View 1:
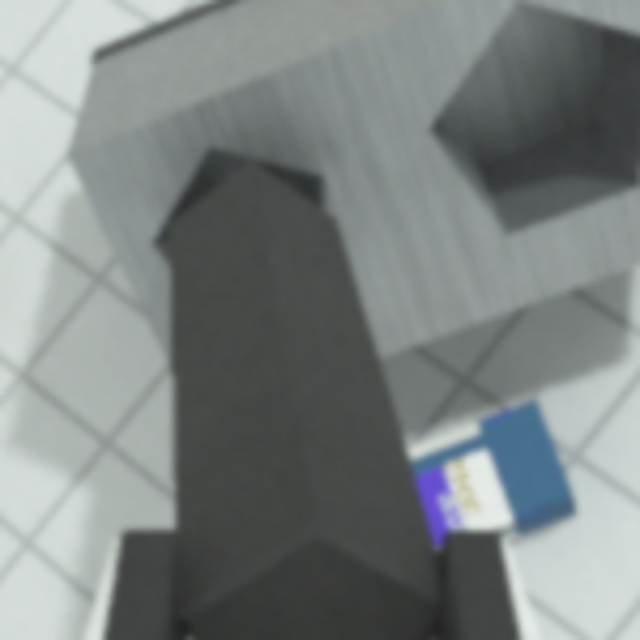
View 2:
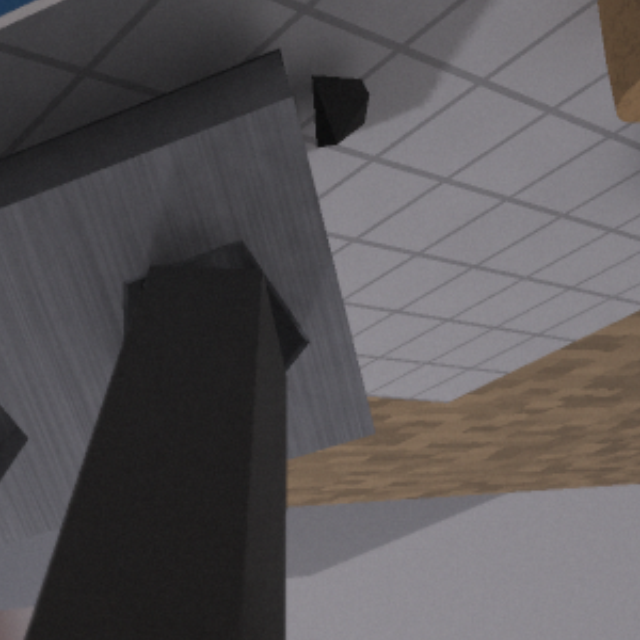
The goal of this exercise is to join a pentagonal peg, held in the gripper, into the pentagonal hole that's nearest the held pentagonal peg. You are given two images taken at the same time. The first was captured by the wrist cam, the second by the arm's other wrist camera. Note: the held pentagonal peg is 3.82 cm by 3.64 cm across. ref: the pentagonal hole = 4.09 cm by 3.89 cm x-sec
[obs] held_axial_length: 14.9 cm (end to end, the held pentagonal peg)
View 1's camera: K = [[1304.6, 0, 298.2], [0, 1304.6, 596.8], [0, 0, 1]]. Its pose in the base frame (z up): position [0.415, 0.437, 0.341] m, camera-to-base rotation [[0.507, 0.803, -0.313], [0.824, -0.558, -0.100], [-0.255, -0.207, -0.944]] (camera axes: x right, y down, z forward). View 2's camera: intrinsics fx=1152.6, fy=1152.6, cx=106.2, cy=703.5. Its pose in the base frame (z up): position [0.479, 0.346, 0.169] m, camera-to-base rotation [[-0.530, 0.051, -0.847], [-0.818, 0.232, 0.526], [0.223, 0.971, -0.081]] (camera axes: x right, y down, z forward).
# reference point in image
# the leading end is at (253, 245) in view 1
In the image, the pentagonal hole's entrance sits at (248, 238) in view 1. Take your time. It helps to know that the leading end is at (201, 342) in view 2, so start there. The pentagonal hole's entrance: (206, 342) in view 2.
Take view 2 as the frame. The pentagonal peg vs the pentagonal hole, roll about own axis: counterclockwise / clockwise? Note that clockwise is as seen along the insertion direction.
clockwise
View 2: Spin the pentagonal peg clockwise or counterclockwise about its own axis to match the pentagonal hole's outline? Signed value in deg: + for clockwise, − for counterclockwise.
-21
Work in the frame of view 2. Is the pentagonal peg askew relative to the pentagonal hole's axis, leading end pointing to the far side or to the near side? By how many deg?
near side, 1°
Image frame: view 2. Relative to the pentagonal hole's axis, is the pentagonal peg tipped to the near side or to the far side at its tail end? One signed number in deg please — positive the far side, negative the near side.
1
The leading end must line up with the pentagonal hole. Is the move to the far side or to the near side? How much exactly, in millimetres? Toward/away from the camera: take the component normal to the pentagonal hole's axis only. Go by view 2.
far side, 0.9 mm
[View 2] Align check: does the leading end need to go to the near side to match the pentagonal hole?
no
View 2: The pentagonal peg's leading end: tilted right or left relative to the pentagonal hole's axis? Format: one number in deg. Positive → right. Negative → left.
3
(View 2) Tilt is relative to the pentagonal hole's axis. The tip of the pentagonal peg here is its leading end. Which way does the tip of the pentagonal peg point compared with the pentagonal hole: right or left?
Right
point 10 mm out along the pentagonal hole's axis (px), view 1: (248, 255)
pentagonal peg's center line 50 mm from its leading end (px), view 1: (268, 339)
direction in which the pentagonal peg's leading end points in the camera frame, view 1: [-0.09, -0.59, 0.80]
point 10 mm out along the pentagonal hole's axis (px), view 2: (206, 357)
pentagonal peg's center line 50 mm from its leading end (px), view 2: (185, 434)
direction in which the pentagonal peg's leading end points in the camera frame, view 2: [0.13, -0.59, 0.80]
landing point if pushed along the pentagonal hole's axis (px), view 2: (202, 338)
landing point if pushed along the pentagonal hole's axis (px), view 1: (253, 241)
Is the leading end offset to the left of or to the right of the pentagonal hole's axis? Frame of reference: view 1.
right
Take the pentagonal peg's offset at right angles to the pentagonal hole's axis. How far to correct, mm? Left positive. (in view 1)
1.1 mm
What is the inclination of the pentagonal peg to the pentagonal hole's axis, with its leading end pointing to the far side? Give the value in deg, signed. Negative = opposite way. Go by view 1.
1
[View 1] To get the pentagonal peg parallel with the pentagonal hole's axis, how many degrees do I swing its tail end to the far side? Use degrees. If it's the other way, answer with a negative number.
1
